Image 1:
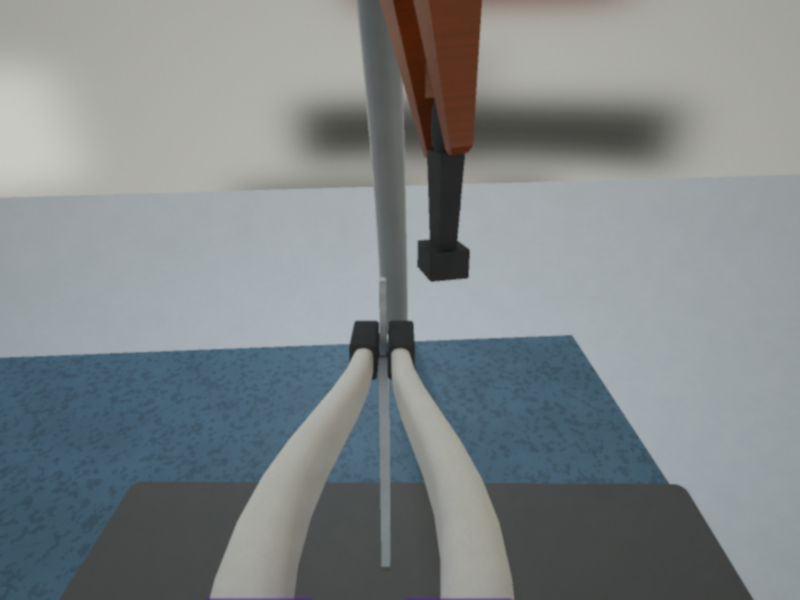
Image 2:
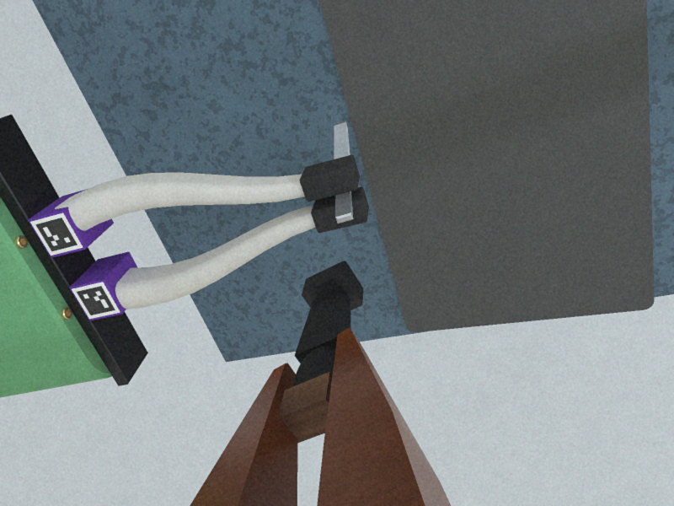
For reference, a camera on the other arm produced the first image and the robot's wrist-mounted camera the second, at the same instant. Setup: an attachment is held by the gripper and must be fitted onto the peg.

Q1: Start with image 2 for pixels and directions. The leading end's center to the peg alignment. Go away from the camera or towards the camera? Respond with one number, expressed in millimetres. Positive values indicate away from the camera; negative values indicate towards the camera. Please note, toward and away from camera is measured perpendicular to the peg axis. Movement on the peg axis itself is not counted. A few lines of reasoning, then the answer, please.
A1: Image 2: leading end at (334, 284), peg at (344, 218)
Image 1: leading end at (442, 272), peg at (382, 278)
Let g be the gap along the axis, d the offset away from image 2's camera, and s the offset to the right in image 2
s ≈ -3.6 mm
In image 2 it looks 21.8 mm out along the axis: 0.39 g + 0.92 d + 0.02 s = 21.8
In image 1 it looks 1.9 mm out along the axis: 0.97 g - 0.08 d + 0.24 s = 1.9
Solving: g = 4.6 mm, d = 21.8 mm
Answer: -21.8
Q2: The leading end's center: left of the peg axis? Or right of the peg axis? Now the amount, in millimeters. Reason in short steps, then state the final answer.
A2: Leading end at (334, 284), peg at (344, 218)
Gap along the axis ≈ 4.6 mm
Pushed straight on, it lands at (334, 277)
Its miss has a component of 10.7 px left
Scale that way ≈ 2.99 px/mm
Offset = 10.7 / 2.99 = 3.6 mm
Answer: Left, 3.6 mm
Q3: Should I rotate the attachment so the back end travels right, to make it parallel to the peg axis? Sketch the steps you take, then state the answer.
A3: Leading end at (334, 284)
50 mm back along its center line: (317, 385)
If it were straight, that would be at (334, 383)
The difference has a component of 16.7 px left
At about 3.94 px/mm, that's 16.7 / 3.94 = 4.2 mm
Its back end leans asin(4.2 / 50) = 5° that way, so its leading end points right
Answer: Yes
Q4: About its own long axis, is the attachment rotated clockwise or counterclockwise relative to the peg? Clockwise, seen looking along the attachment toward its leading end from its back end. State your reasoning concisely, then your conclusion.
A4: Across its leading end, its midline runs from (314, 293) to (355, 274)
Matched to the peg, that would run from (312, 289) to (357, 279)
So it's rolled about 13° counterclockwise
Answer: Counterclockwise
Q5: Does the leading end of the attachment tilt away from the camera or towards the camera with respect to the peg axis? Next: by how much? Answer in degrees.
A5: Towards, 1°
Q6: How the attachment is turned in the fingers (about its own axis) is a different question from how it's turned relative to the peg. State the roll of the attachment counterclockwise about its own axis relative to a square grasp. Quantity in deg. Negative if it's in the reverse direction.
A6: -1
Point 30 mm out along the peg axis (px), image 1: (381, 191)
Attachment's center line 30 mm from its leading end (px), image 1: (444, 179)
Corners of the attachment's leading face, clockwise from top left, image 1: (416, 266), (452, 263), (469, 278), (430, 282)
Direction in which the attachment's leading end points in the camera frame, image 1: [0.01, 0.93, 0.37]
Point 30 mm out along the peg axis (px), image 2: (346, 261)
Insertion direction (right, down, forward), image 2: [0.00, -0.45, 0.89]
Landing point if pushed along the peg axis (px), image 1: (441, 286)
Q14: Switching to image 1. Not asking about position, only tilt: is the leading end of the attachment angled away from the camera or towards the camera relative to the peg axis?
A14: Away
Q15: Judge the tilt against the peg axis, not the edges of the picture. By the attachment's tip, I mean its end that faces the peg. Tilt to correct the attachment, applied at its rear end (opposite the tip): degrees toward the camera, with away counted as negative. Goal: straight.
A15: -5°
